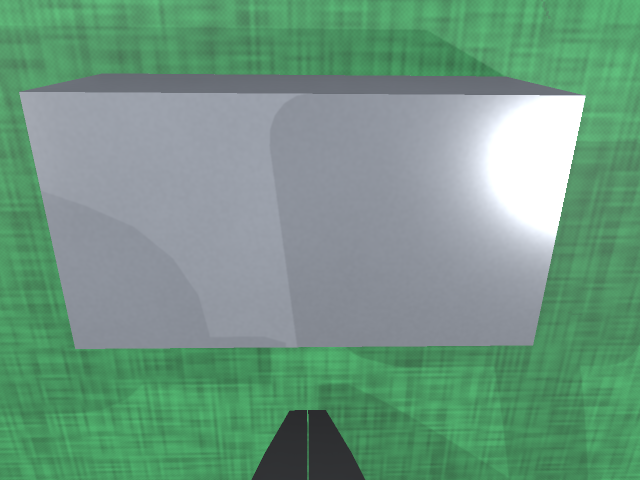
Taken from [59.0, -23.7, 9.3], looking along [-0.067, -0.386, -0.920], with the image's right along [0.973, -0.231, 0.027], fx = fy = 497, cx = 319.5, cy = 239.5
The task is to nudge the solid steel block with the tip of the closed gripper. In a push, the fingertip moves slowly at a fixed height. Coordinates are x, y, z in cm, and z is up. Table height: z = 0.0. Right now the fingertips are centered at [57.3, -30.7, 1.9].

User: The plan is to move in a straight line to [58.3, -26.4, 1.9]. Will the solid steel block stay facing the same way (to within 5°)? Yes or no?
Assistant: Yes
